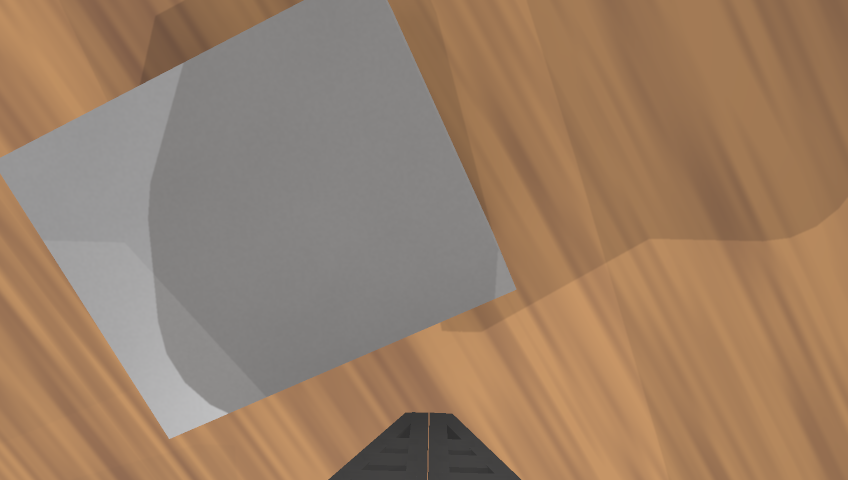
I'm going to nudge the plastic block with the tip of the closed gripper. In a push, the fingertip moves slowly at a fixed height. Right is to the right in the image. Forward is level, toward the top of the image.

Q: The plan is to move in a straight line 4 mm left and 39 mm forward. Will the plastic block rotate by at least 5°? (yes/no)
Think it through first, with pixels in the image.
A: The push goes from (428, 433) to (406, 250).
In the image, it goes mostly up.
The center of mass is at (290, 203). Projected to the push's height, it's at (282, 209).
The push's line passes right of the center of mass.
Pushing up, right of the center of mass, turns it counterclockwise.
Answer: yes

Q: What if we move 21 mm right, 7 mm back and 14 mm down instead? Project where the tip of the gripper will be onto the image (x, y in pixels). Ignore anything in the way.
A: (521, 427)
